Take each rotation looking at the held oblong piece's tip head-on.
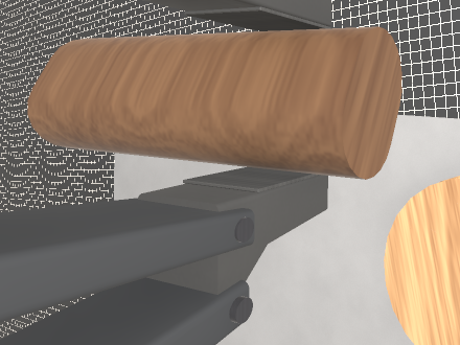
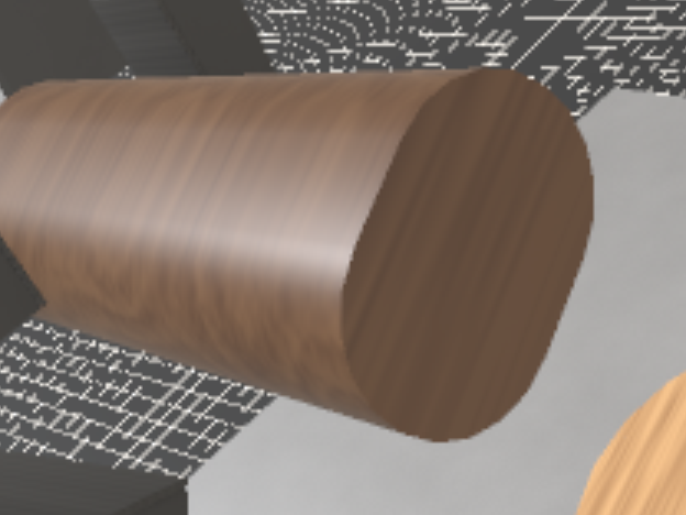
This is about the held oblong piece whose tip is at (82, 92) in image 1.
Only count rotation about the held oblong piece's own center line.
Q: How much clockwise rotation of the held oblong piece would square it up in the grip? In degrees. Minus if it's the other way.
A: 27
